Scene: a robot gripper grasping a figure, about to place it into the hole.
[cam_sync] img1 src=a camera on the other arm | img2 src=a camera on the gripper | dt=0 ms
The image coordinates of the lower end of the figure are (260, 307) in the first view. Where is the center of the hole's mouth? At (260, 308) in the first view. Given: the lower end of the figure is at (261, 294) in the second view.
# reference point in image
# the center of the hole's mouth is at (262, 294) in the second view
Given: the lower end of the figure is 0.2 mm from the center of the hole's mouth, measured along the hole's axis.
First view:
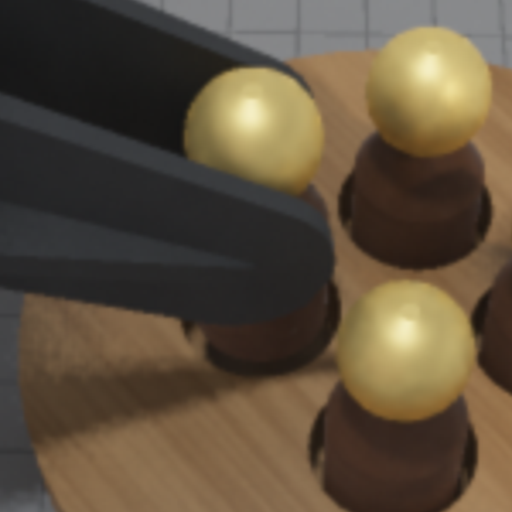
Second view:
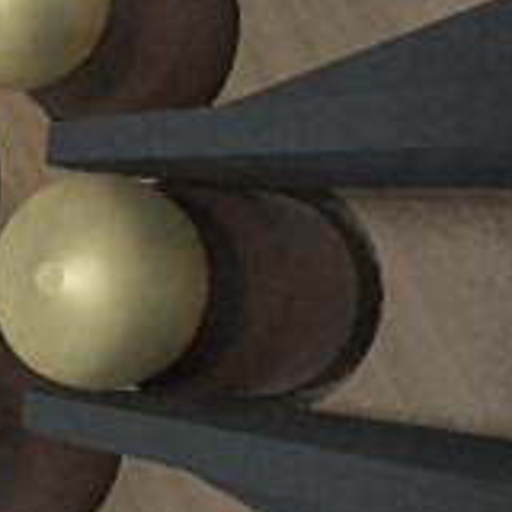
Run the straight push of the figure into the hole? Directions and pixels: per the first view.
Yes. It's lined up and straight, so push it straight in.
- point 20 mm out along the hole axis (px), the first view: (256, 195)
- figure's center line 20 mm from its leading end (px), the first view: (256, 194)
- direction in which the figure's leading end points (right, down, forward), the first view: [-0.03, 0.47, 0.88]
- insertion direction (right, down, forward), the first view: [-0.03, 0.47, 0.88]
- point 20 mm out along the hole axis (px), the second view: (153, 285)
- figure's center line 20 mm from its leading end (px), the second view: (153, 285)
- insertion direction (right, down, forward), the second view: [0.53, 0.00, 0.85]
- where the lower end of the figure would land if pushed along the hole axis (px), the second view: (262, 294)
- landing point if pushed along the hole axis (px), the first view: (260, 308)
